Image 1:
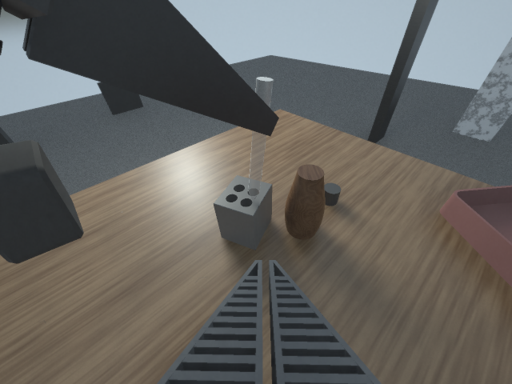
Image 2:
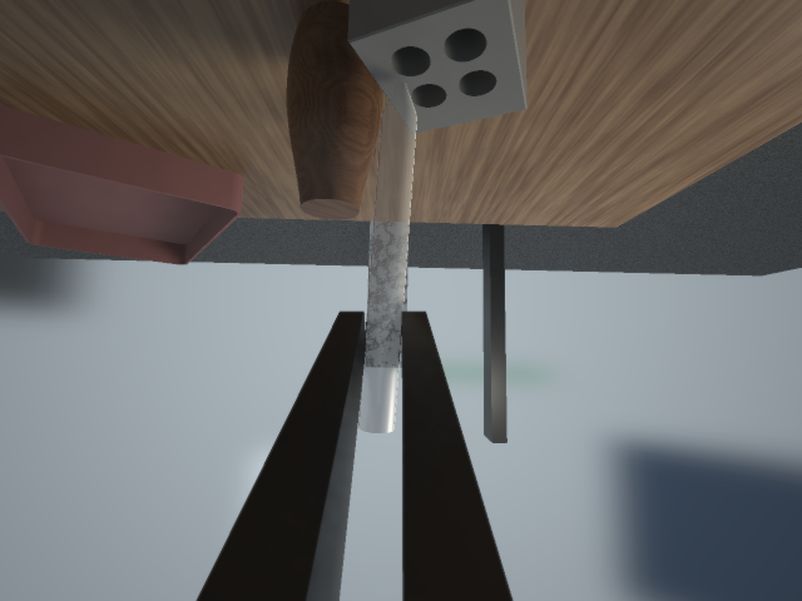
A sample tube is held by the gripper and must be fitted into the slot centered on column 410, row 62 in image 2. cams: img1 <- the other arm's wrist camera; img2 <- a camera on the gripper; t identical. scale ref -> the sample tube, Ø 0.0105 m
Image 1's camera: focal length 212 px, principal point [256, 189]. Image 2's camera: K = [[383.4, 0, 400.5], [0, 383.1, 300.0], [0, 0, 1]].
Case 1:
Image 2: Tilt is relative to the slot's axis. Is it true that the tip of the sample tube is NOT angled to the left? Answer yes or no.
yes
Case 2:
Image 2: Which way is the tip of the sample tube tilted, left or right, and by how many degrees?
Right, 3 degrees
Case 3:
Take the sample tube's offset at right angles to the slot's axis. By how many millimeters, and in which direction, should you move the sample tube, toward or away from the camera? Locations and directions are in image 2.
6.7 mm toward the camera
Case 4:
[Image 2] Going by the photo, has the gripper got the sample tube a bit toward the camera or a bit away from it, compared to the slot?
A bit away from the camera, 6.7 mm.
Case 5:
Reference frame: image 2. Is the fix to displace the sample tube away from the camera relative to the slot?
No
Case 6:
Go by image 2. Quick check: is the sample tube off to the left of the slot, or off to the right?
It's off to the left.
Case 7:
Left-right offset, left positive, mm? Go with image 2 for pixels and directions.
2.4 mm
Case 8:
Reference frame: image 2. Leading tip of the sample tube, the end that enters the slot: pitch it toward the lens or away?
Away
